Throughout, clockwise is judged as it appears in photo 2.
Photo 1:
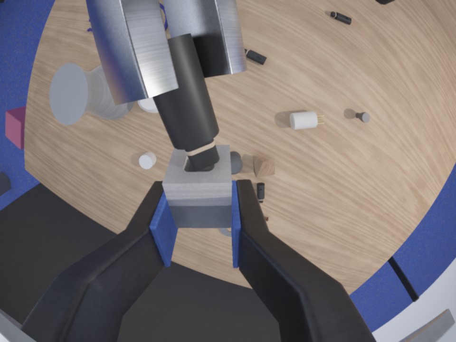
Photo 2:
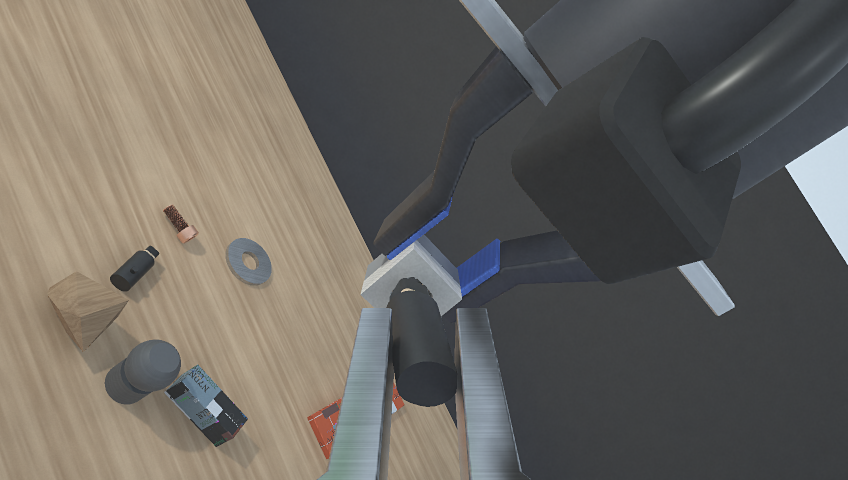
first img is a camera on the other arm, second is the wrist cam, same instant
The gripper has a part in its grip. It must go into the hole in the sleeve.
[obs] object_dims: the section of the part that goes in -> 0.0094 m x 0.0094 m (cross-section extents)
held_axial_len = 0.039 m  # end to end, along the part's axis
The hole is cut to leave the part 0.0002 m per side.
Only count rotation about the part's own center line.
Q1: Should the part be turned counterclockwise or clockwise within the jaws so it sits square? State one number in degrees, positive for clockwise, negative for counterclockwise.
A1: -29.3
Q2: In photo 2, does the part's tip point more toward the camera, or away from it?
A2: Away
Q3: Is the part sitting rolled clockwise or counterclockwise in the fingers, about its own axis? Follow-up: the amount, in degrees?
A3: Clockwise, 29.3°
